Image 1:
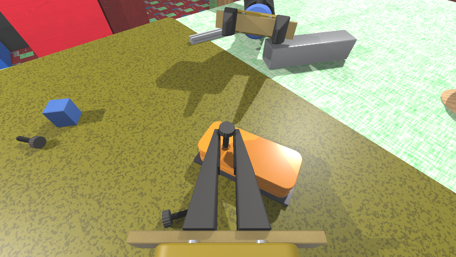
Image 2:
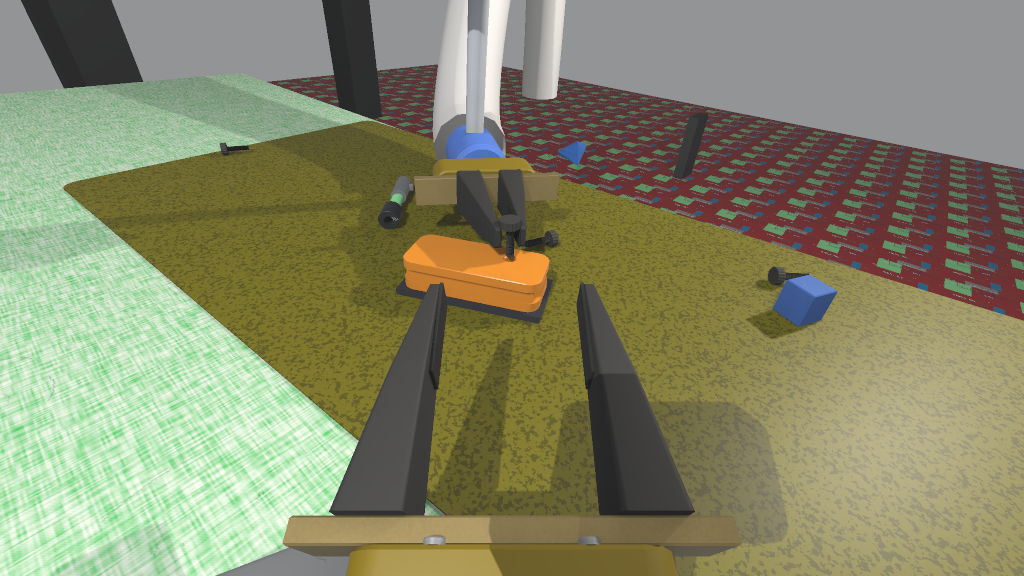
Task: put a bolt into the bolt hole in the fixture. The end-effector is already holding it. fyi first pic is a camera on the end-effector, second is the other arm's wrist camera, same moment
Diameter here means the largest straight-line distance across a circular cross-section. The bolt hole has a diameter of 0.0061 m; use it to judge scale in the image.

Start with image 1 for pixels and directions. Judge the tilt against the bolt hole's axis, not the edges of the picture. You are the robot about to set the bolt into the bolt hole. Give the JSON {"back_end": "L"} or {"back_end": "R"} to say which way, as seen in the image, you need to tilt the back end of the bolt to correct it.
{"back_end": "L"}
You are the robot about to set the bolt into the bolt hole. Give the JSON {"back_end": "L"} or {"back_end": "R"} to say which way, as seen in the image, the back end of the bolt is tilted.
{"back_end": "R"}
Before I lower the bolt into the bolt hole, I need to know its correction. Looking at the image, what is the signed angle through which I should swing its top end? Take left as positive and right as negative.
3°
